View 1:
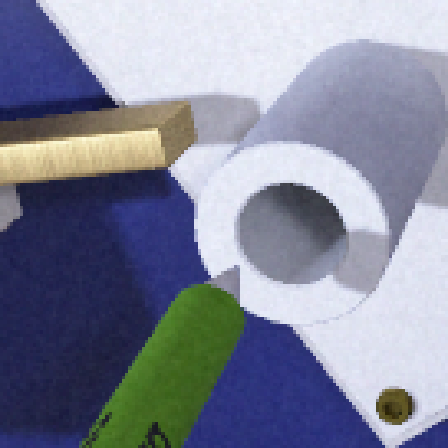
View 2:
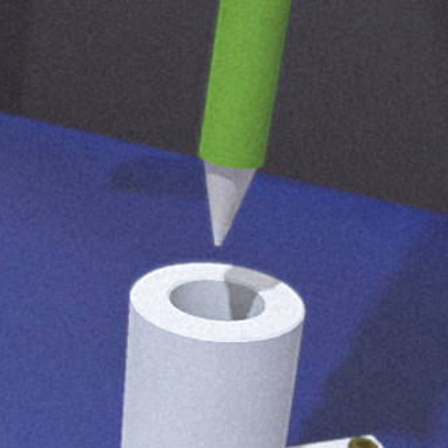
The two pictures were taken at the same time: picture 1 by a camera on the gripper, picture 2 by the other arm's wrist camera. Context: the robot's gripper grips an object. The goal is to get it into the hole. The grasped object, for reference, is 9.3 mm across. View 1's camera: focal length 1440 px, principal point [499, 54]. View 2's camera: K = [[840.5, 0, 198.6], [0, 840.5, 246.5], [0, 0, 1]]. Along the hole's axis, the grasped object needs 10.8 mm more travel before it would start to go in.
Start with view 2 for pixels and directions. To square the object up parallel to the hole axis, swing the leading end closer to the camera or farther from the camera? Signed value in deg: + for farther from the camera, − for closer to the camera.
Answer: 0

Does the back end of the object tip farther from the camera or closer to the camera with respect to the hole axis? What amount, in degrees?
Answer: 0°

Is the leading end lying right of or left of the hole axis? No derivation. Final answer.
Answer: Left

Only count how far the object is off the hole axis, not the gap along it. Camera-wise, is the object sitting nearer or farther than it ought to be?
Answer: nearer

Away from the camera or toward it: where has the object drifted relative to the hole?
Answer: Toward it

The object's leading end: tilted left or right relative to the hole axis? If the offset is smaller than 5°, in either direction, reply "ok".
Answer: ok

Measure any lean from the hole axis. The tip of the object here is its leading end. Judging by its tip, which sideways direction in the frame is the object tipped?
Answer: Left
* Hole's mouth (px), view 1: [291, 236]
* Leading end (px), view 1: [236, 268]
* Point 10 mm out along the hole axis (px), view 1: [271, 266]
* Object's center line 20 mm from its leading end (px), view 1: [191, 346]
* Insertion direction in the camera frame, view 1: [0.12, -0.28, 0.95]
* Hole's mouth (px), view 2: [217, 297]
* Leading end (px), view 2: [217, 244]
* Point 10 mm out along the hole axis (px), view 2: [223, 238]
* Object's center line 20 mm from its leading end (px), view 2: [238, 112]
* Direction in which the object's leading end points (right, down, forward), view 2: [-0.13, 0.92, 0.37]
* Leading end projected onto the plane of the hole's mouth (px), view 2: [211, 309]
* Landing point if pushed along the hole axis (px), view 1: [259, 235]

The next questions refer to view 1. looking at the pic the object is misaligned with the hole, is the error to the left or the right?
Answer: to the left

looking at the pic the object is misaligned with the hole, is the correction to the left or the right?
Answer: to the right
